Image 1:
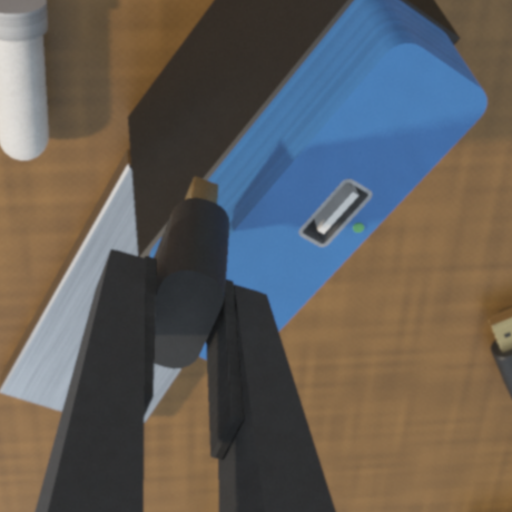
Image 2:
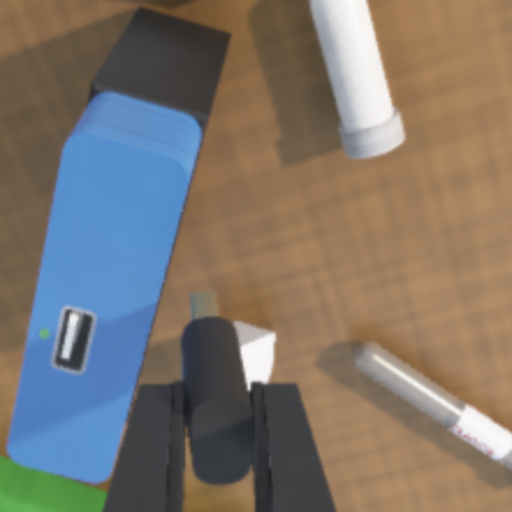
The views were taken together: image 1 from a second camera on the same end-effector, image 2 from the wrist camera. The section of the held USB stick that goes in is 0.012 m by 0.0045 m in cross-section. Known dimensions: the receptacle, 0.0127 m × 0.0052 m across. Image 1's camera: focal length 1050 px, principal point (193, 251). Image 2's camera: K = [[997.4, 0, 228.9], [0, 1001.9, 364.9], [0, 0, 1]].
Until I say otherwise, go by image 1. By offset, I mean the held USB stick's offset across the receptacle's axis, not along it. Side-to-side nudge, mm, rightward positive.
23.2 mm
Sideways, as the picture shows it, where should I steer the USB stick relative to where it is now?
Further right
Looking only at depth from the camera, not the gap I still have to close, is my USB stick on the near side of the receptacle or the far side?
It's on the near side.
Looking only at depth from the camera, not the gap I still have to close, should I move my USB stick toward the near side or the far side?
Toward the far side.
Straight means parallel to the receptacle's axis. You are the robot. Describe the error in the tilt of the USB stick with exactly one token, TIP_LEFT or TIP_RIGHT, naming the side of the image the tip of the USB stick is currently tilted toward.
TIP_RIGHT
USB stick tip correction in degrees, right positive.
-7
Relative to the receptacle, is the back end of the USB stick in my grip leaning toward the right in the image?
No
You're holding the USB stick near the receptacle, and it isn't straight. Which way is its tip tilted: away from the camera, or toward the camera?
away
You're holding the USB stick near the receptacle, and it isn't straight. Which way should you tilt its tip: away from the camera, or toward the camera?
toward
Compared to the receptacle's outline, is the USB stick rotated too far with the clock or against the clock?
against
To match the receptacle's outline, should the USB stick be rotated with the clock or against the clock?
with
